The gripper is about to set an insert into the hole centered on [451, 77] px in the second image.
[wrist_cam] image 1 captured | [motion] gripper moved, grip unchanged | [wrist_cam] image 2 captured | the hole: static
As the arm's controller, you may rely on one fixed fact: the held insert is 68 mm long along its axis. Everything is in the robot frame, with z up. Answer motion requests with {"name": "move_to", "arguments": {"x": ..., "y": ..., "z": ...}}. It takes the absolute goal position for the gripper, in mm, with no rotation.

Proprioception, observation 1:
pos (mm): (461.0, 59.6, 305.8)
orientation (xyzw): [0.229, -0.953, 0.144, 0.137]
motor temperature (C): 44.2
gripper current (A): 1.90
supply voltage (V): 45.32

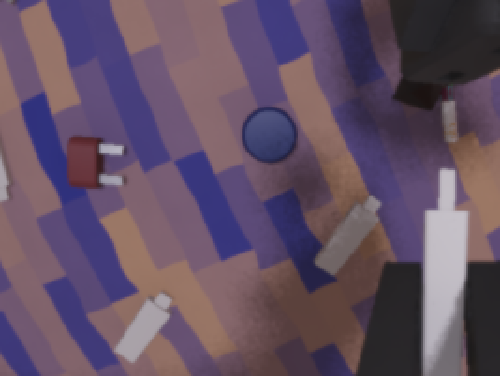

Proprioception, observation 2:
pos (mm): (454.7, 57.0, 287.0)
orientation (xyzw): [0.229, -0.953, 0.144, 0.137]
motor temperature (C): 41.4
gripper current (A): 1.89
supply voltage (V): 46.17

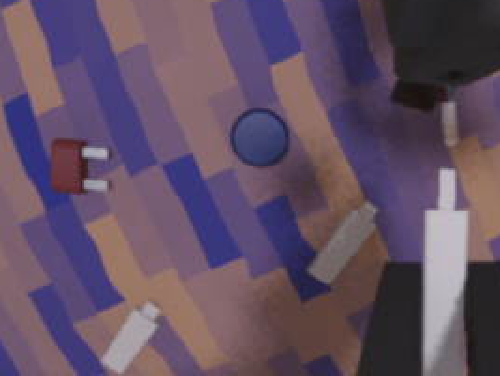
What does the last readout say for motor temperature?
41.4 C
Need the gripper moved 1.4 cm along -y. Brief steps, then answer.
Now at (454.7, 57.0, 287.0)
Move by (0.0, -14.0, 0.0)
x: 454.7 + 0.0 = 454.7
y: 57.0 - 14.0 = 43.0
z: 287.0 + 0.0 = 287.0
Answer: {"name": "move_to", "arguments": {"x": 454.7, "y": 43.0, "z": 287.0}}
